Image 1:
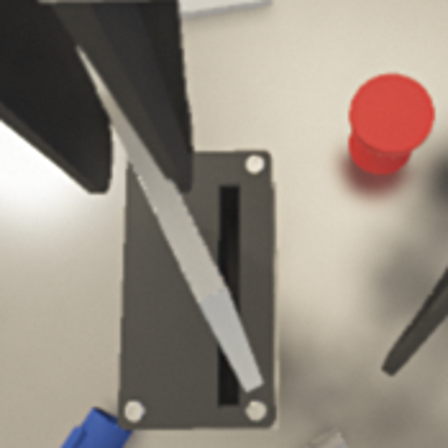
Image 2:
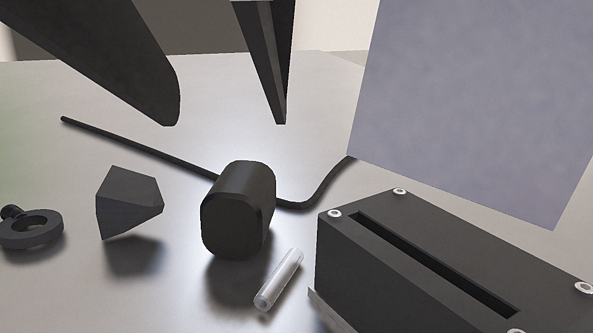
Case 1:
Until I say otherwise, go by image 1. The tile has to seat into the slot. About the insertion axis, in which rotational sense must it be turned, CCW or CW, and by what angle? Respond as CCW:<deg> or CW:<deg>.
CW:26

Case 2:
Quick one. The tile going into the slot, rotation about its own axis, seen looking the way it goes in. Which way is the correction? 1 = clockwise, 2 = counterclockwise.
1

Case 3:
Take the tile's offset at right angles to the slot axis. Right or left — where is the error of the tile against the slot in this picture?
Left

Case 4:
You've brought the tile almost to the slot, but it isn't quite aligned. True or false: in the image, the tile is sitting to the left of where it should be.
True

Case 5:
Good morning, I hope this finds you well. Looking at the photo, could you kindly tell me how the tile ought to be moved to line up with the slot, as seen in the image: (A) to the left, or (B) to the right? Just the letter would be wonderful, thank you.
B

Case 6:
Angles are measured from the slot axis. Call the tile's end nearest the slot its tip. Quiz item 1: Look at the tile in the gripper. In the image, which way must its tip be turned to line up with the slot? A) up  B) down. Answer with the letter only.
A

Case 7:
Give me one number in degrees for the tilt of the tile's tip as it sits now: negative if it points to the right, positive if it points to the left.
-2°

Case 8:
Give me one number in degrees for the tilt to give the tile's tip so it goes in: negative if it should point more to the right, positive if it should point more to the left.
+2°

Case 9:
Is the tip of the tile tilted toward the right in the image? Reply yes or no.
yes

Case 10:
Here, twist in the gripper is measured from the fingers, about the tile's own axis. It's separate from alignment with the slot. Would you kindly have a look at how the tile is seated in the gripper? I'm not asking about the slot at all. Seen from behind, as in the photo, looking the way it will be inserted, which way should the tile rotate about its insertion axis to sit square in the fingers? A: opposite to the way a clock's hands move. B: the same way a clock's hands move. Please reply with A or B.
B
